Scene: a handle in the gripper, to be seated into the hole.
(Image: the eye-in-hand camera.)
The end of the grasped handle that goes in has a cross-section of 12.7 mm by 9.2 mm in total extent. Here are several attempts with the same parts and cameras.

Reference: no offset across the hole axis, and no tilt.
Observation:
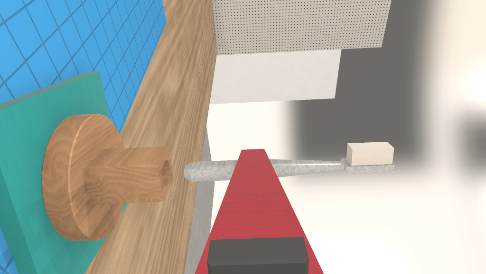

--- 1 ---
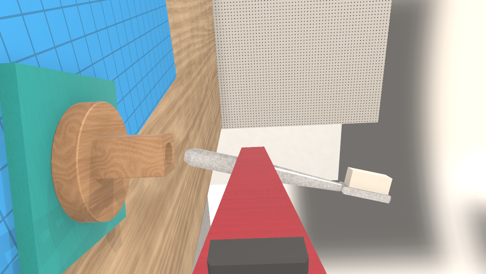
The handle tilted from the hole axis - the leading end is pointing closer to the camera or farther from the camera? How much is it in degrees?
closer, 1.9°
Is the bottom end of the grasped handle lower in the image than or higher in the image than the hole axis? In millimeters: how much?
lower, 1.2 mm
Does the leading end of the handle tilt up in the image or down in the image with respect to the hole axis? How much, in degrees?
up, 14.0°
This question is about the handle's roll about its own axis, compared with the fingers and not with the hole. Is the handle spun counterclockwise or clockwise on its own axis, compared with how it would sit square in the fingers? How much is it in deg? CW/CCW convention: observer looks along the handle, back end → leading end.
clockwise, 14.2°
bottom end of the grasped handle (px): x=185, y=155

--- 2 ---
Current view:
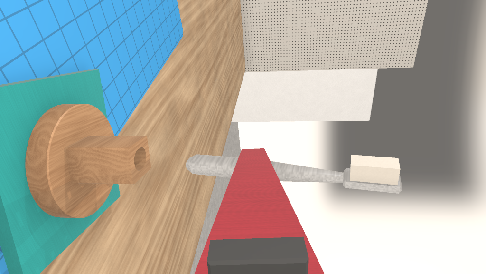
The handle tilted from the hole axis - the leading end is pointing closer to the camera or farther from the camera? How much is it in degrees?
farther, 9.5°
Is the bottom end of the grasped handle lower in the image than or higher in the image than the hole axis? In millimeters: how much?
lower, 2.4 mm
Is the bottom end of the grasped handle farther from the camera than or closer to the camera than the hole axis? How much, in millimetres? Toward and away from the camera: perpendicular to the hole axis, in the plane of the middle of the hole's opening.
closer, 0.1 mm
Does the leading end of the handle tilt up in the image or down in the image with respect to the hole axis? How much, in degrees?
up, 4.3°
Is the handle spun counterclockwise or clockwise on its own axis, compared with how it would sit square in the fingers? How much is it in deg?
counterclockwise, 9.4°
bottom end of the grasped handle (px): x=188, y=163

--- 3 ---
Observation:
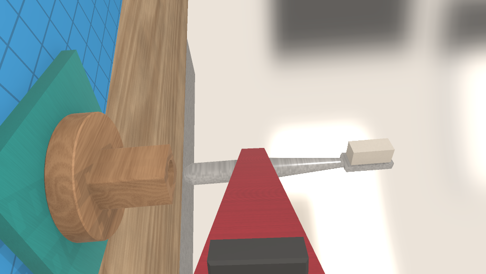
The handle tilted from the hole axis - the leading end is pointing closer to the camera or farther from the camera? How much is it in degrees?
farther, 0.2°
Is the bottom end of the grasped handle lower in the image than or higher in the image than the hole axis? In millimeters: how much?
lower, 1.1 mm
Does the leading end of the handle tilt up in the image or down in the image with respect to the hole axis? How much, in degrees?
up, 0.1°
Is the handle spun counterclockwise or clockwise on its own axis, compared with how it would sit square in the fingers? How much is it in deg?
counterclockwise, 19.7°
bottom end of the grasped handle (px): x=185, y=174

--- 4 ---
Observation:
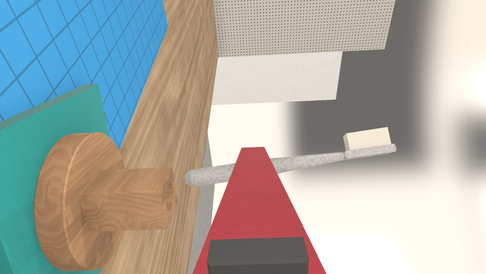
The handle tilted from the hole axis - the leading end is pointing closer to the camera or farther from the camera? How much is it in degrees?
farther, 3.6°
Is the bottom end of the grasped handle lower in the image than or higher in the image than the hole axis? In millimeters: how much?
higher, 8.7 mm
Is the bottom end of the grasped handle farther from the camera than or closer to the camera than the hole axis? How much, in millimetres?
farther, 14.1 mm
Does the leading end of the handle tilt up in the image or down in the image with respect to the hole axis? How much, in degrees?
down, 6.0°
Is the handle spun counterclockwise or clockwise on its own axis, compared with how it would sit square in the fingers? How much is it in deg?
clockwise, 30.3°
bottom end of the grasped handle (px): x=186, y=179

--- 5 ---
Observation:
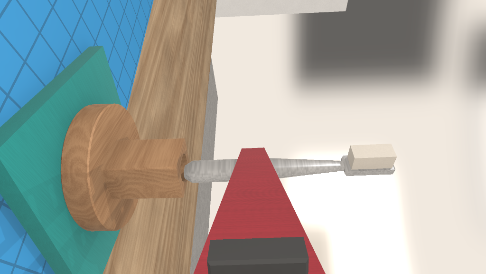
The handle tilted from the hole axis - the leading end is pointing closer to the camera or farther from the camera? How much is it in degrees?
closer, 1.0°
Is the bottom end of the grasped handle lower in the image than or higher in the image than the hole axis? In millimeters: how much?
lower, 2.5 mm
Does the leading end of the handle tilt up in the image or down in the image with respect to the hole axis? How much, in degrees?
down, 0.8°
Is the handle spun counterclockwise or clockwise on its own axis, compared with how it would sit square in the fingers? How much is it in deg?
counterclockwise, 24.5°
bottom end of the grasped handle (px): x=185, y=171

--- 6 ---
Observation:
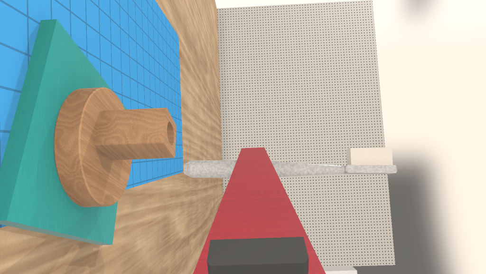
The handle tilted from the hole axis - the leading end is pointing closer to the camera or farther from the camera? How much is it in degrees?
farther, 2.0°
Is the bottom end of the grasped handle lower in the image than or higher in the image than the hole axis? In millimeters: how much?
lower, 20.3 mm
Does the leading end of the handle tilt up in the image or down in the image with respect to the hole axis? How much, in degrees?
up, 2.3°
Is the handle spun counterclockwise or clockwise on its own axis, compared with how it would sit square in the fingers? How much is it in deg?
clockwise, 30.6°
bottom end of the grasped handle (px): x=185, y=169

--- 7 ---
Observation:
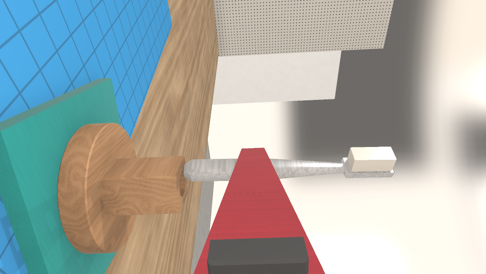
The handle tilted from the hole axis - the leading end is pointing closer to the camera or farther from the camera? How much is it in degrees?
closer, 0.7°
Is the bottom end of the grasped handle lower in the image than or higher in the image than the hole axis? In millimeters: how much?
higher, 6.8 mm
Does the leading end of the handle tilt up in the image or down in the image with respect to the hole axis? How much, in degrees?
up, 1.4°
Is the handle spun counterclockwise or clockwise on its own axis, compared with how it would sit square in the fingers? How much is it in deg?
counterclockwise, 23.3°
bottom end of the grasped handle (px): x=185, y=170
